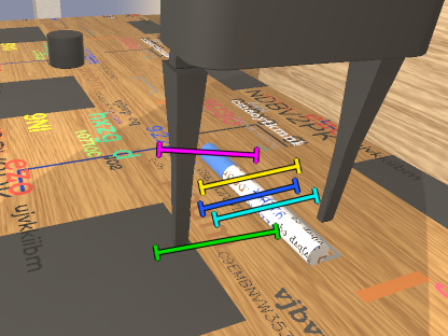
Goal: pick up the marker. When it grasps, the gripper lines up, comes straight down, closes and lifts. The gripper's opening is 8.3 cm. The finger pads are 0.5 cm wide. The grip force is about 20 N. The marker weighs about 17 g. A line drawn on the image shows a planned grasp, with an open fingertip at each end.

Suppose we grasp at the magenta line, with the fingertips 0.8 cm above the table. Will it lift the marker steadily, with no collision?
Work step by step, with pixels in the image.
Open fingertips: (159, 149) and (256, 155)
Way in: clear.
The fingers overlap it by 0.9 cm from their tips.
They meet a corner or a slope.
That's too steep for friction to hold.
Answer: No
